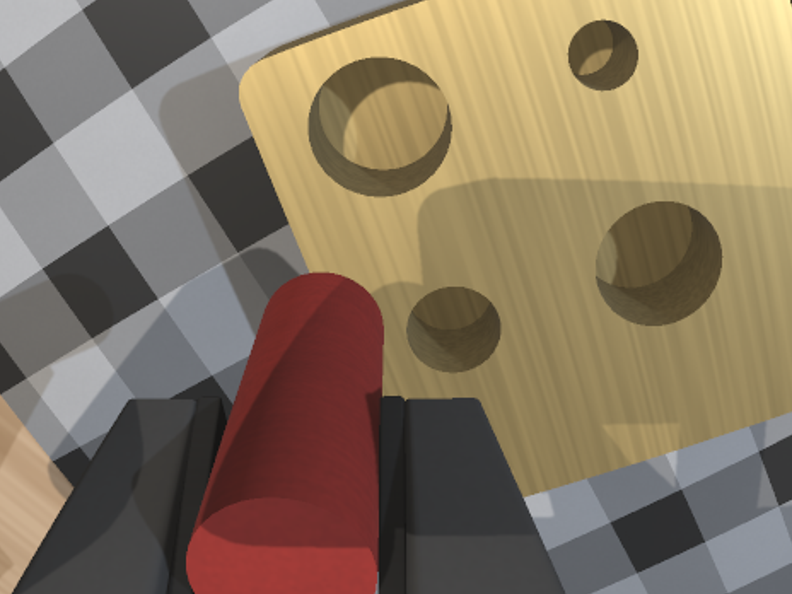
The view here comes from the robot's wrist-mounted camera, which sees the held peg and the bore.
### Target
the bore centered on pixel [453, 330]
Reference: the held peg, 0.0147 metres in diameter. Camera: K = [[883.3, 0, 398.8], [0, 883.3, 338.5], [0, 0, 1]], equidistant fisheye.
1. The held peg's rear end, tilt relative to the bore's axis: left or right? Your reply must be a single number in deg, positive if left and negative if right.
-1
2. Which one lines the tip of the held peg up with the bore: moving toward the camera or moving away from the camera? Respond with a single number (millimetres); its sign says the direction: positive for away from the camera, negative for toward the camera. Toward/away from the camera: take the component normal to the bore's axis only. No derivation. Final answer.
16.4
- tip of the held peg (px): (322, 329)
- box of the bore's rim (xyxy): [406, 286, 500, 372]
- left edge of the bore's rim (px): (406, 329)
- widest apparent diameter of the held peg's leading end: 122 px
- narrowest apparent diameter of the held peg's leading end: 110 px
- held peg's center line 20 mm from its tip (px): (308, 412)
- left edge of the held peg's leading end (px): (262, 328)
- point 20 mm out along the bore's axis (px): (460, 387)
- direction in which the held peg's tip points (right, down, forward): [0.00, -0.42, 0.91]
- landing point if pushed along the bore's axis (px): (343, 233)
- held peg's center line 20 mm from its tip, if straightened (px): (305, 412)
